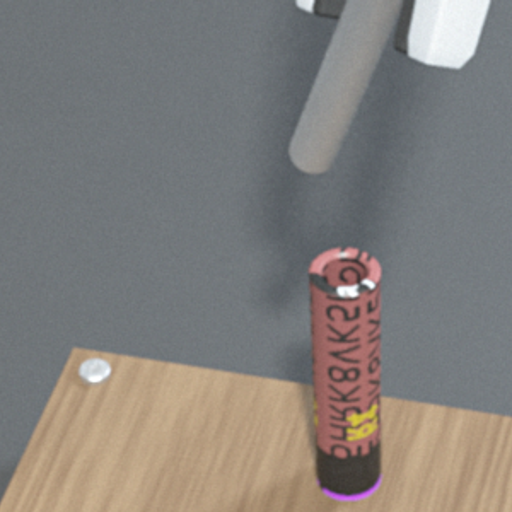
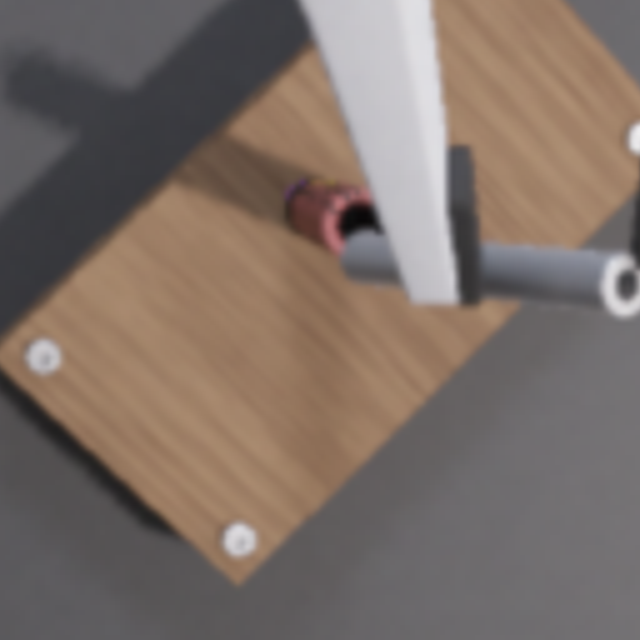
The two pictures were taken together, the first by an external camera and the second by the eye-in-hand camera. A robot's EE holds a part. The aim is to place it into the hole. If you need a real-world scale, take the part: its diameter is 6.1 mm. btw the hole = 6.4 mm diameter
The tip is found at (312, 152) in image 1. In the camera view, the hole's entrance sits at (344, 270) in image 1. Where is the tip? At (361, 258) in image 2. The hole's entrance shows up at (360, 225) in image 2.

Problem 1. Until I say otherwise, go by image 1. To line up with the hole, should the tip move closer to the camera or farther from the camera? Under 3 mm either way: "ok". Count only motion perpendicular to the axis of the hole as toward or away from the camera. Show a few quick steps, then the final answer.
Tip at (312, 152), hole at (344, 270)
Gap along the axis ≈ 19.3 mm
Pushed straight in, it lands at (315, 264)
Its miss has a component of 6.1 px farther from the camera
Scale that way ≈ 4.87 px/mm
Offset = 6.1 / 4.87 = 1.3 mm
=> ok
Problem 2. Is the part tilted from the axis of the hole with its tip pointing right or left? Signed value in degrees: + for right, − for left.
-13
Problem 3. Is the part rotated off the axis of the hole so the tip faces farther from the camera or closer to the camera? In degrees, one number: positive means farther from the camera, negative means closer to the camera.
21
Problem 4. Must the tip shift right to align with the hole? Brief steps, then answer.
Tip at (312, 152), hole at (344, 270)
Gap along the axis ≈ 19.3 mm
Pushed straight in, it lands at (315, 264)
Its miss has a component of 28.6 px left
Scale that way ≈ 7.31 px/mm
Offset = 28.6 / 7.31 = 3.9 mm
=> yes
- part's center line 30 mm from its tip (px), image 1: (366, 23)
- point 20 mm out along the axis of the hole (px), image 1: (342, 153)
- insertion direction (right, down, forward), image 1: [0.01, 0.67, 0.74]
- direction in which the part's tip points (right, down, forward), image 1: [-0.22, 0.35, 0.91]
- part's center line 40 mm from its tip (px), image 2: (591, 281)
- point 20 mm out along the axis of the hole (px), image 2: (388, 236)
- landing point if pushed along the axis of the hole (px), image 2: (336, 246)
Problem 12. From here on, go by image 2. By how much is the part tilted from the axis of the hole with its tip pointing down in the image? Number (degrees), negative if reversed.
0
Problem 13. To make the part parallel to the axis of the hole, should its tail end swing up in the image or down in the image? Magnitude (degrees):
0°
